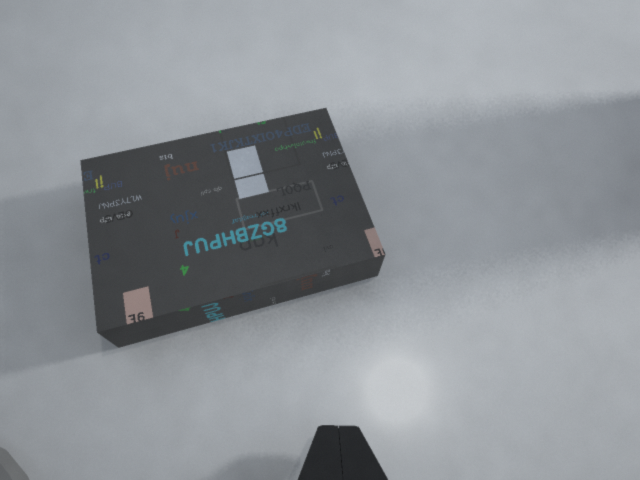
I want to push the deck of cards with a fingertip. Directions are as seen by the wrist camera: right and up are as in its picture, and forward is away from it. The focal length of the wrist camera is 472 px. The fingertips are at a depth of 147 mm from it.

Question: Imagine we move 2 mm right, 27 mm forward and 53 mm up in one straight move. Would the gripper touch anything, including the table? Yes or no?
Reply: Yes

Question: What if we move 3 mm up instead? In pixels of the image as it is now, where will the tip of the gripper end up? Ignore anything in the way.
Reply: (337, 420)

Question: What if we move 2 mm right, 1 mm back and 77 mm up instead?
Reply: (343, 183)
